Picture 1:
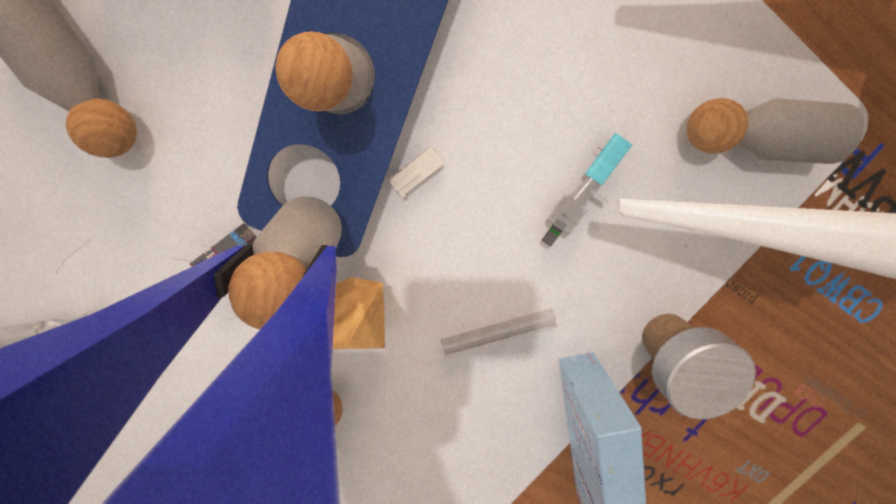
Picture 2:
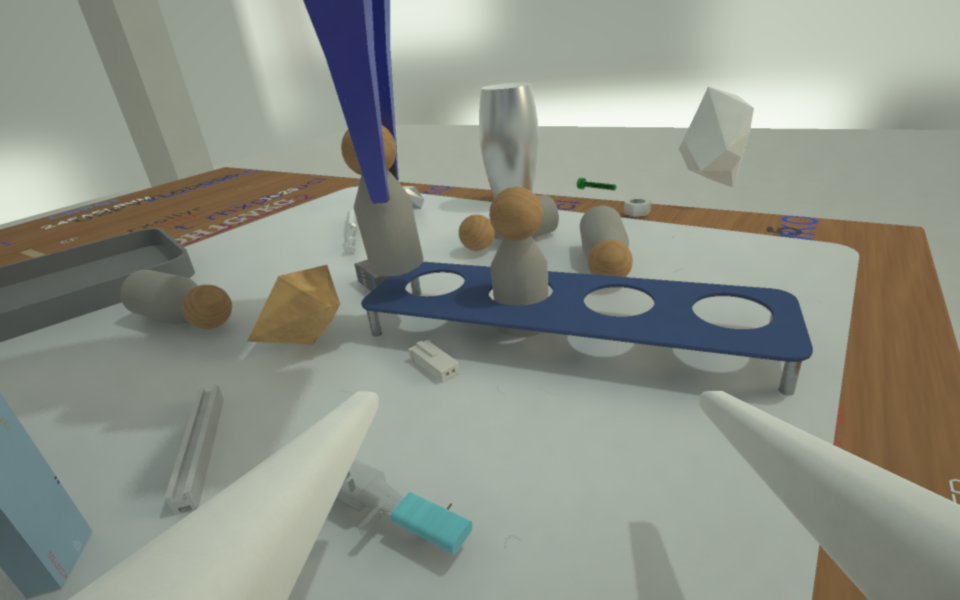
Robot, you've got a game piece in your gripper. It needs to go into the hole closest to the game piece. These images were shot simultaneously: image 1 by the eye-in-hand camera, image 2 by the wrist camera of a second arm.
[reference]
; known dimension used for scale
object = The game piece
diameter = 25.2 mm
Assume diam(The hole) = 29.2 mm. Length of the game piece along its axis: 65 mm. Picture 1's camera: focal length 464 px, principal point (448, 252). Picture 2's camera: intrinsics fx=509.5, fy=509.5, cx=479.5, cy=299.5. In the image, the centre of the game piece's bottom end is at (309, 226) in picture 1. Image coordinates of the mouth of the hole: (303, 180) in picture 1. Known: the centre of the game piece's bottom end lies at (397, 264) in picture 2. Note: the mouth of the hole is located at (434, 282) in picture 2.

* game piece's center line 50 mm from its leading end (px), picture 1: (275, 284)
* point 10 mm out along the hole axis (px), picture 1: (297, 185)
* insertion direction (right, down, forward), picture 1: [-0.05, -0.34, 0.94]
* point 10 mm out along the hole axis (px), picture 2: (432, 263)
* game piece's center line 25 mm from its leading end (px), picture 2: (385, 214)
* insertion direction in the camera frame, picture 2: [0.09, 0.88, 0.47]
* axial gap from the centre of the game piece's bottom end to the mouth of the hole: 12 mm
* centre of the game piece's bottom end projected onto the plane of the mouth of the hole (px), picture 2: (401, 288)
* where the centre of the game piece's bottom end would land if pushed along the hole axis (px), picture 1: (316, 218)
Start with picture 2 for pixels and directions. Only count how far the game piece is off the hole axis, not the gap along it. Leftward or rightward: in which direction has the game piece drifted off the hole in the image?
Leftward
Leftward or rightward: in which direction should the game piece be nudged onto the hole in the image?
Rightward
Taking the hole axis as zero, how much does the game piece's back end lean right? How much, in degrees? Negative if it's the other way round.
-3
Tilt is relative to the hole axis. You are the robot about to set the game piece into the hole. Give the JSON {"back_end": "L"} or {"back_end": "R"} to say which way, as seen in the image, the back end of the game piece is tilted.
{"back_end": "L"}
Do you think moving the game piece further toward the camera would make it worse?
Yes
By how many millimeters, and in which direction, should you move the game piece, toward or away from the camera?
1 mm away from the camera
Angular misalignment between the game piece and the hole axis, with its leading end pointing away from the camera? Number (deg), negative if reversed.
+1
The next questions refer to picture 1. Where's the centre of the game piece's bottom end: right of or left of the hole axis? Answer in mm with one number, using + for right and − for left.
+3
